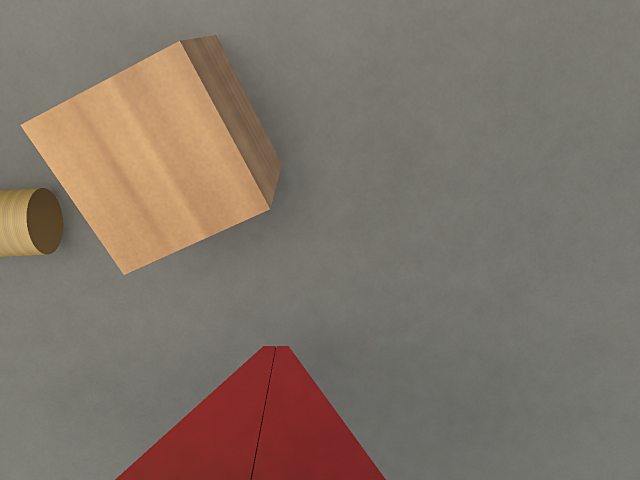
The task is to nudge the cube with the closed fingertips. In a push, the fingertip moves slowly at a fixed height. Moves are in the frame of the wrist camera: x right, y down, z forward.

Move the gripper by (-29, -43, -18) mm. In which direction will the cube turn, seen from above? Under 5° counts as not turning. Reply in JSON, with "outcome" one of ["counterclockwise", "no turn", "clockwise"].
{"outcome": "clockwise"}

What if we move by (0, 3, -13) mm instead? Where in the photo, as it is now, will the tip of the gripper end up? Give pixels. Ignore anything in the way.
(271, 396)
